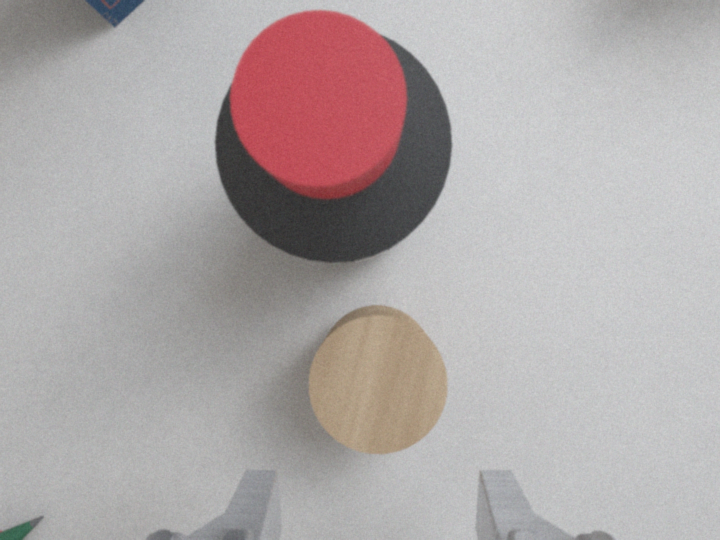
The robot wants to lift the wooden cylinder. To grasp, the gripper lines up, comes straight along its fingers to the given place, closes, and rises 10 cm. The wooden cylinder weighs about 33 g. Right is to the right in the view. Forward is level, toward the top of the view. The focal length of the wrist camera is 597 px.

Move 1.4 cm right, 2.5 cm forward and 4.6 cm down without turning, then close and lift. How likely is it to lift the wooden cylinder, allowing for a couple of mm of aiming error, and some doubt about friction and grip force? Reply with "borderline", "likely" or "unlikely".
unlikely
